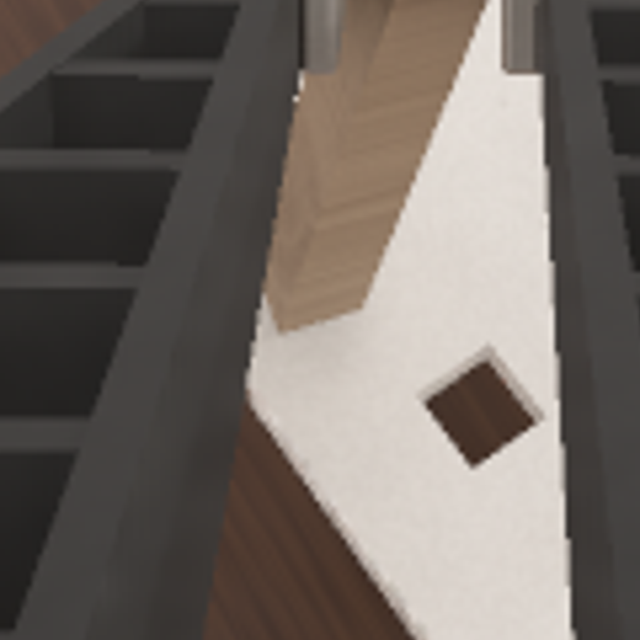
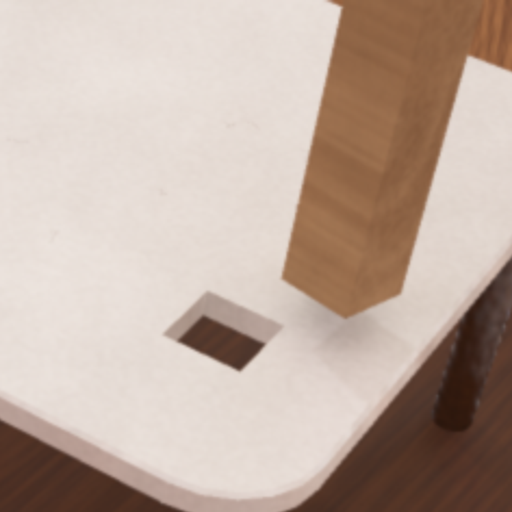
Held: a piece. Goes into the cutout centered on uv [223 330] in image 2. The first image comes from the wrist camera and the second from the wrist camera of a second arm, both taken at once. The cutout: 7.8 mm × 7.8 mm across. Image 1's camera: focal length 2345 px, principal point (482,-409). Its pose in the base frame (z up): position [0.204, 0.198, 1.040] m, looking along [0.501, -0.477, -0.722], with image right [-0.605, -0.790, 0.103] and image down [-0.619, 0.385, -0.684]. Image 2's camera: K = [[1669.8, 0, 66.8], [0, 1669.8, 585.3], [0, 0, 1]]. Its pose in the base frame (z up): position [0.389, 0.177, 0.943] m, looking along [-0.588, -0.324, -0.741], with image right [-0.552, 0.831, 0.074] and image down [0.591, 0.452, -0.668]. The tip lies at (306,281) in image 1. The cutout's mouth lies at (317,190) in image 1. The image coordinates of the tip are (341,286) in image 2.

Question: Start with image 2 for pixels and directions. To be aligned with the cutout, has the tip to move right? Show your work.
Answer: Tip at (341,286), cutout at (223,330)
Gap along the axis ≈ 3.3 mm
Pushed straight in, it lands at (333,316)
Its miss has a component of 104.9 px right
Scale that way ≈ 11.51 px/mm
Offset = 104.9 / 11.51 = 9.1 mm
Answer: no

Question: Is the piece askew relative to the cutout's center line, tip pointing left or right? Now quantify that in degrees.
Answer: left, 1 degree

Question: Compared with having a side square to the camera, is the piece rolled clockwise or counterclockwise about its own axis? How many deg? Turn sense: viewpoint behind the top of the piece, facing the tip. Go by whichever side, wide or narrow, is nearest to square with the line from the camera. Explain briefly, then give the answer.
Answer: Across its tip, its midline runs from (309,267) to (373,306)
Square to the camera, that would run from (298,277) to (383,296)
So it's rolled about 34° clockwise
Answer: clockwise, 34 degrees

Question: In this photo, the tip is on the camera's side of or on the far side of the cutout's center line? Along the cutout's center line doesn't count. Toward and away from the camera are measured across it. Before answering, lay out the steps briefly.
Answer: Image 2: tip at (341,286), cutout at (223,330)
Image 1: tip at (306,281), cutout at (317,190)
Let g be the gap along the axis, d the offset away from image 2's camera, and s the offset to the right in image 2
s ≈ 9.1 mm
In image 2 it looks 5.4 mm out along the axis: 0.78 g + 0.62 d - 0.02 s = 5.4
In image 1 it looks -0.1 mm across the axis (right is positive): 0.88 d - 0.48 s = -0.1
Solving: g = 3.3 mm, d = 4.8 mm
Answer: far side

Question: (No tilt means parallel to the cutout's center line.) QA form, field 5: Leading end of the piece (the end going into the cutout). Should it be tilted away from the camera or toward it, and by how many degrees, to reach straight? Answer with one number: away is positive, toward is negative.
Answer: 7°

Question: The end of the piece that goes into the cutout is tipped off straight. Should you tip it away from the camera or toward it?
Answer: away

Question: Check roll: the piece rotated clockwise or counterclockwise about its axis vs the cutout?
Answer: clockwise
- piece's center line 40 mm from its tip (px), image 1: (385,58)
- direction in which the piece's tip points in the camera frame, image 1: [-0.20, 0.62, 0.76]
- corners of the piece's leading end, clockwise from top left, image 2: (280,279), (337,255), (401,294), (345,319)
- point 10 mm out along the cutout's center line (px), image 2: (241,235)
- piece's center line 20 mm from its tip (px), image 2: (396,67)
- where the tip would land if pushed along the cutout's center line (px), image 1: (304,299)
